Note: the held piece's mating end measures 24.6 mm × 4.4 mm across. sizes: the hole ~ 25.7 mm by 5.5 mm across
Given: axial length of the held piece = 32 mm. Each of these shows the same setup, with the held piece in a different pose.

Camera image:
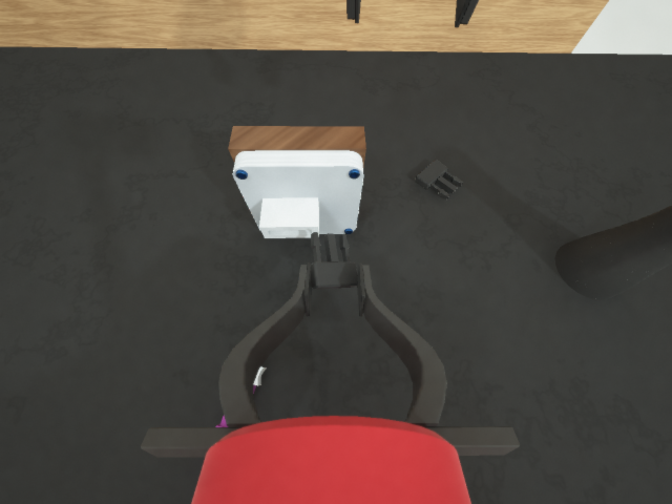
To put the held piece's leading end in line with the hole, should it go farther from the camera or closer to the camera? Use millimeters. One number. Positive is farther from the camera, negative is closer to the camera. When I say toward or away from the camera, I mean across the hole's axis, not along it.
3
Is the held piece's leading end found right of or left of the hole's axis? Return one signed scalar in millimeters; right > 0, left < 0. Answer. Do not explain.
23
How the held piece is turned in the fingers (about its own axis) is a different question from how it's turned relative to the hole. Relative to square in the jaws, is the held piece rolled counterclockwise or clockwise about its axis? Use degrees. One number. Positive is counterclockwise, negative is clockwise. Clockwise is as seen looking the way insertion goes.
-31.6
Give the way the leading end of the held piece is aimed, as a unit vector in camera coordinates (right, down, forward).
[-0.15, -0.95, 0.27]

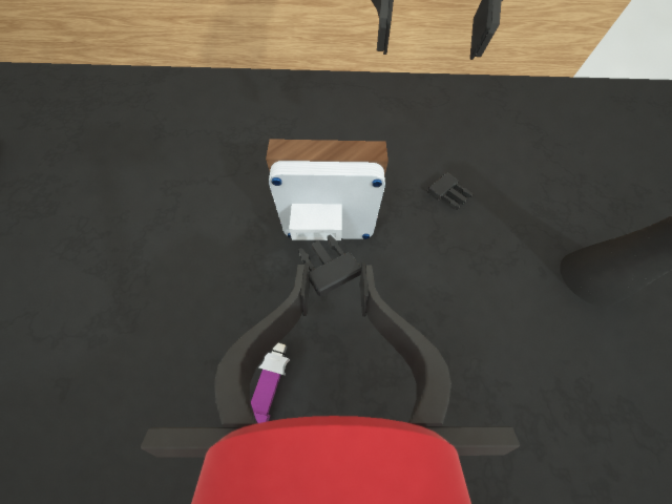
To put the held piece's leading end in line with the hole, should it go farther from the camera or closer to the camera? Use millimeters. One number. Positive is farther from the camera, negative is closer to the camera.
7
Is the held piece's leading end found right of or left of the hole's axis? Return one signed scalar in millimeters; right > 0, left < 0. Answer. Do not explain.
0
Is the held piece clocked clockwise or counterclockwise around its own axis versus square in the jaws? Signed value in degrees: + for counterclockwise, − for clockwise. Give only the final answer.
2.3
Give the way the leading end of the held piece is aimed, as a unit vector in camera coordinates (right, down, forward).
[-0.51, -0.70, 0.50]

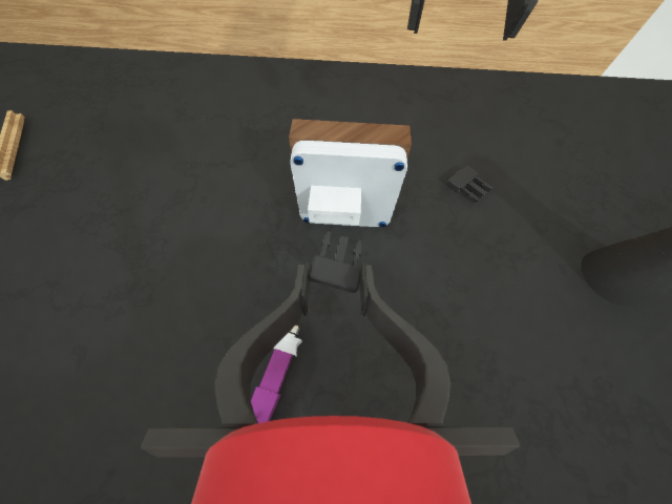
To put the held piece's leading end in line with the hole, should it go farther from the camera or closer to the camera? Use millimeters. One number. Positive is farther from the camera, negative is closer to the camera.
4
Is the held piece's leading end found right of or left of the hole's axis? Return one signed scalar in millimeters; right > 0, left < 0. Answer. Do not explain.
7
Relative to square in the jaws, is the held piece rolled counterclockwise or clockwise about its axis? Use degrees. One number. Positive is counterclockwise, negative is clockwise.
-10.3
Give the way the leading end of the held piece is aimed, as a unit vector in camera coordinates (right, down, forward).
[0.21, -0.86, 0.46]

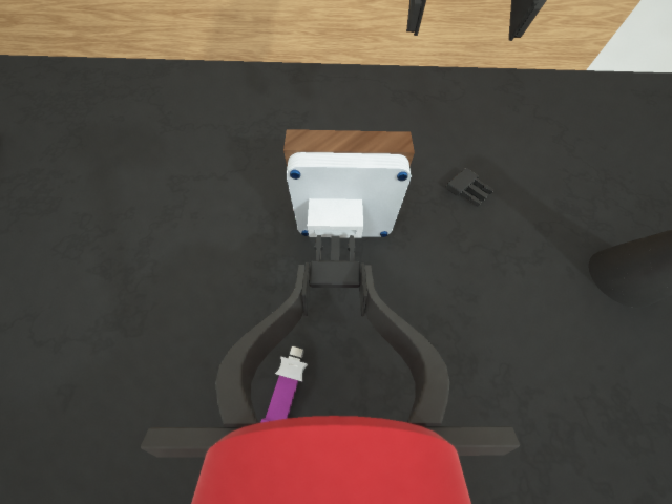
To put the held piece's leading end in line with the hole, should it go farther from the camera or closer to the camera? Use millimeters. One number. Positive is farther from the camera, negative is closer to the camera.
0
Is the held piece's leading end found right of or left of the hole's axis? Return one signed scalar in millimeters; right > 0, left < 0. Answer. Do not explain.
0
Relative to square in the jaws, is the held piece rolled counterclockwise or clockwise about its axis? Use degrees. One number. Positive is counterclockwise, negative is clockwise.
0.0
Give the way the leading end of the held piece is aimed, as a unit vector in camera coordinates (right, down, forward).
[0.00, -0.88, 0.47]

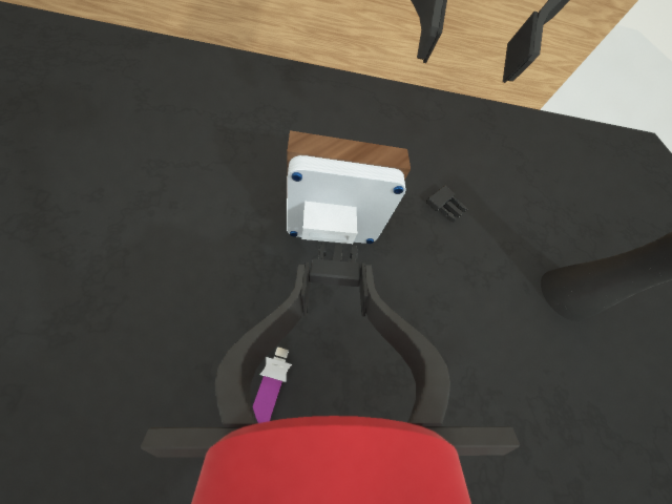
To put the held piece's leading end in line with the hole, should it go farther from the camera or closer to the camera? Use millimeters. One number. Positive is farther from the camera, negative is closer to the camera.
-5
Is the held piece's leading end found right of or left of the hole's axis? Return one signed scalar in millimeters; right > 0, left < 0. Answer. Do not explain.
7
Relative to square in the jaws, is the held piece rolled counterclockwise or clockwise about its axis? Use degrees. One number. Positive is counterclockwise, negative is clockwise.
-1.2
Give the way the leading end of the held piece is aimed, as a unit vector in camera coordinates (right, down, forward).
[0.09, -0.61, 0.79]

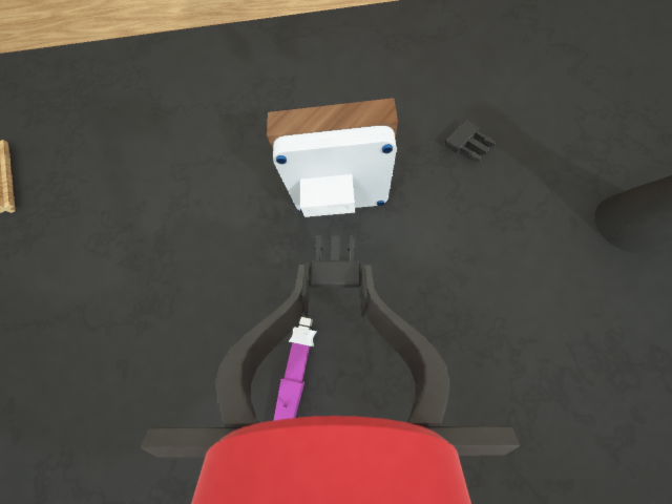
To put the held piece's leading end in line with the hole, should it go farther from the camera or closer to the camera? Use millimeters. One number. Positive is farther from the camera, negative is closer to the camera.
2
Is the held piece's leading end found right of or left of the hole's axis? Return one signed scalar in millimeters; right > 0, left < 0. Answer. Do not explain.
3
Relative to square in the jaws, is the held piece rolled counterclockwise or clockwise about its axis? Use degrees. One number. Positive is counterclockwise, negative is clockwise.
0.0
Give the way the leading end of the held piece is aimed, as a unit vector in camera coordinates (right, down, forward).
[0.00, -0.88, 0.47]

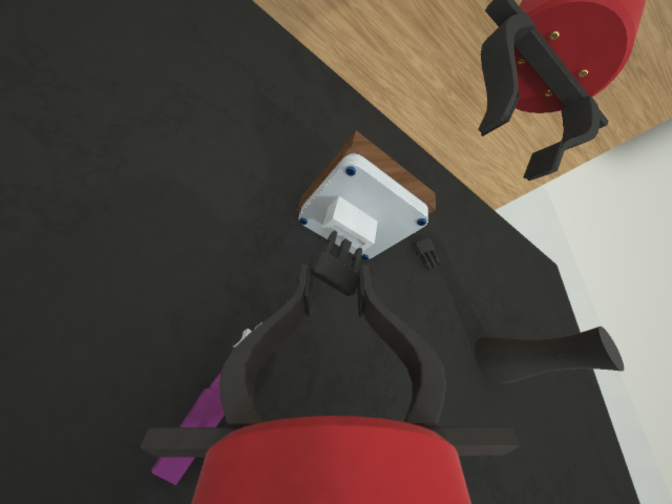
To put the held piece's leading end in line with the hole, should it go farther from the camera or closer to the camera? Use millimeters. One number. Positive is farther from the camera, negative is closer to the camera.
5
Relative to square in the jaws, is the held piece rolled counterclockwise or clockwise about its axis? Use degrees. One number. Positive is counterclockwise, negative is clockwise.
-32.7
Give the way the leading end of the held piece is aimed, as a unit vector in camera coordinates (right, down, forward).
[0.28, -0.77, 0.57]

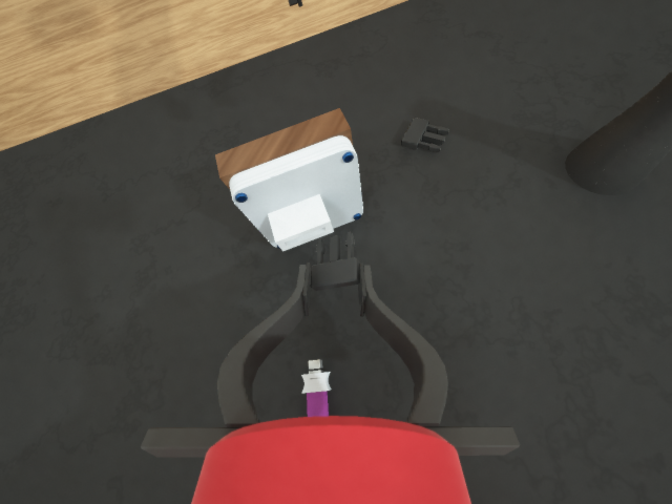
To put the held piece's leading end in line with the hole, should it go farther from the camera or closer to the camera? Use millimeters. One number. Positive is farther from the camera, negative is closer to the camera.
-6
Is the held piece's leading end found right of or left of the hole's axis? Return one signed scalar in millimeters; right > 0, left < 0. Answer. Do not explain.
16
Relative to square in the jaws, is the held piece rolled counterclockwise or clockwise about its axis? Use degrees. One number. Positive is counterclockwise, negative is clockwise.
24.9
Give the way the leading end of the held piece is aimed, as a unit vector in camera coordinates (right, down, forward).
[0.00, -0.88, 0.47]
